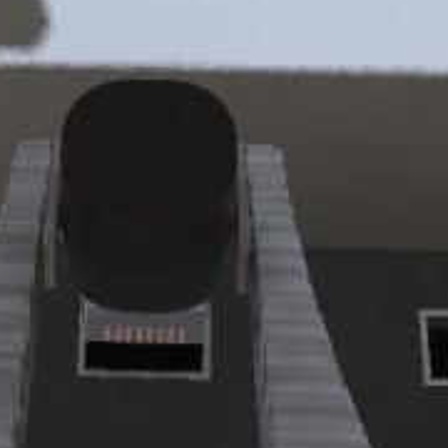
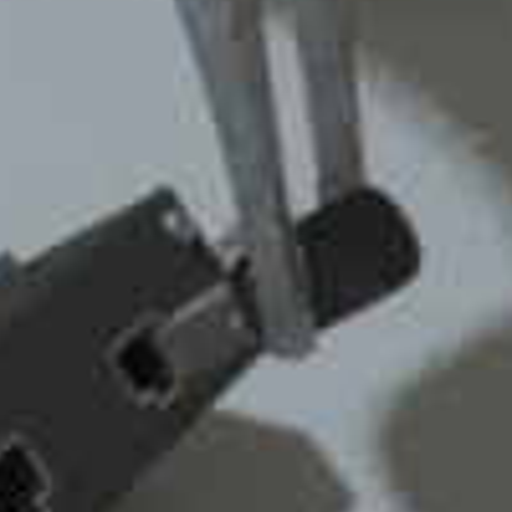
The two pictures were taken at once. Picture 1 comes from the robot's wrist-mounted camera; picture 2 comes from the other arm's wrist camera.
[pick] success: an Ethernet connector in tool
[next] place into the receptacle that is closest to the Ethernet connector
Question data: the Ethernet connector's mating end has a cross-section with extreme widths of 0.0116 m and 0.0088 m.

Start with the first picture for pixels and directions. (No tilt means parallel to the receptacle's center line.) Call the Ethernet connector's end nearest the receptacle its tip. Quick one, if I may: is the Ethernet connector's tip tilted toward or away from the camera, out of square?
Away

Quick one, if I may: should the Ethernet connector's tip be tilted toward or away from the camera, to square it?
Toward
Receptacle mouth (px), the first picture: [144, 339]
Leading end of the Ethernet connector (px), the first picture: [144, 311]
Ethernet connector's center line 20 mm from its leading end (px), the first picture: [147, 222]
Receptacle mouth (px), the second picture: [146, 357]
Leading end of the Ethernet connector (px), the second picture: [183, 340]
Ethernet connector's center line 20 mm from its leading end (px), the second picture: [297, 280]
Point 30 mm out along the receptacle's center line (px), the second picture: [321, 277]
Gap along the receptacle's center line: 7 mm
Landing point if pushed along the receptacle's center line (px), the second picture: [146, 357]
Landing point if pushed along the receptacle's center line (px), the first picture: [144, 339]
